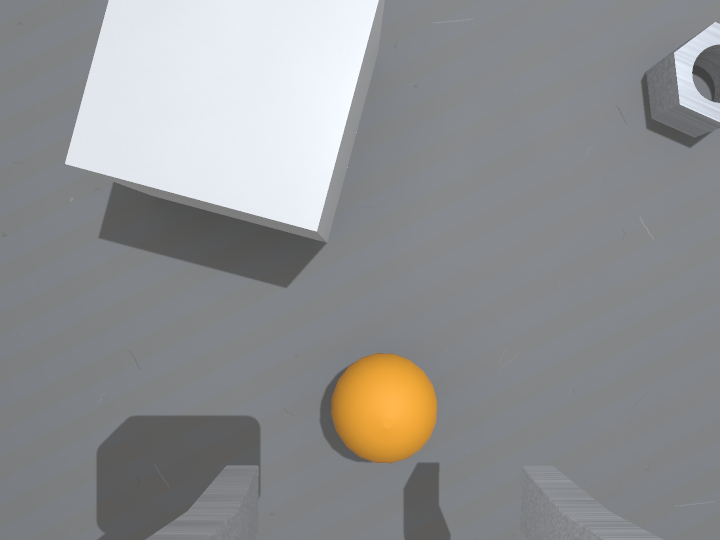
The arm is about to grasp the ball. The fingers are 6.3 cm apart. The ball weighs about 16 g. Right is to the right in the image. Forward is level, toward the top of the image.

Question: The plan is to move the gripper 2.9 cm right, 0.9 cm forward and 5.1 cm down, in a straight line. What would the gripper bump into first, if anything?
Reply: The ball

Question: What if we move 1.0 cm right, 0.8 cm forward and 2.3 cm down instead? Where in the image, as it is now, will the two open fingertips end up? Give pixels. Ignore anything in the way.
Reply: (307, 434) and (527, 435)
